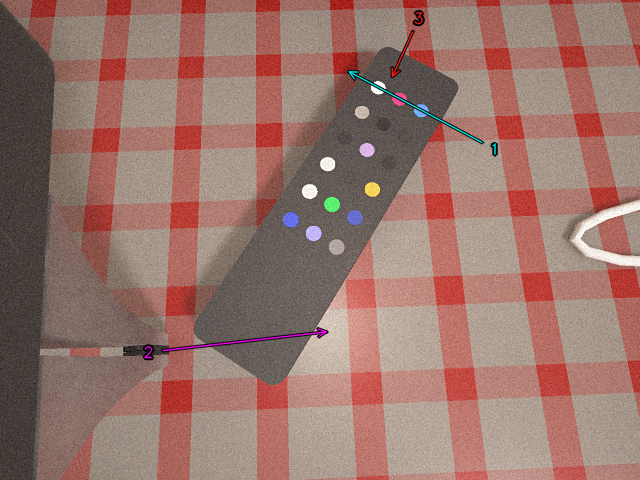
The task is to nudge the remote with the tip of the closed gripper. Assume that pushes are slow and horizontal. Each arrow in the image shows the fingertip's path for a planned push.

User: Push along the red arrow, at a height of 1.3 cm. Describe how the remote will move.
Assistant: It slides along with almost no turn.
